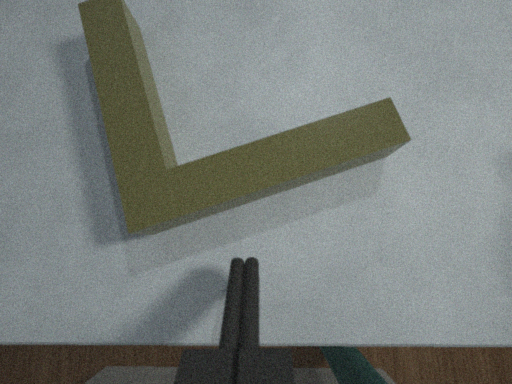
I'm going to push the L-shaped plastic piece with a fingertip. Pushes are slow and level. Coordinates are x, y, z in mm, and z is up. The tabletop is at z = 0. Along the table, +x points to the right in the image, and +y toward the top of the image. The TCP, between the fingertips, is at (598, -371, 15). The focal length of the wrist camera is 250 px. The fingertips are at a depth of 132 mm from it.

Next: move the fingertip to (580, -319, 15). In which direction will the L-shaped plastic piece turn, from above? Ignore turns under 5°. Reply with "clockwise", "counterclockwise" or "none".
none
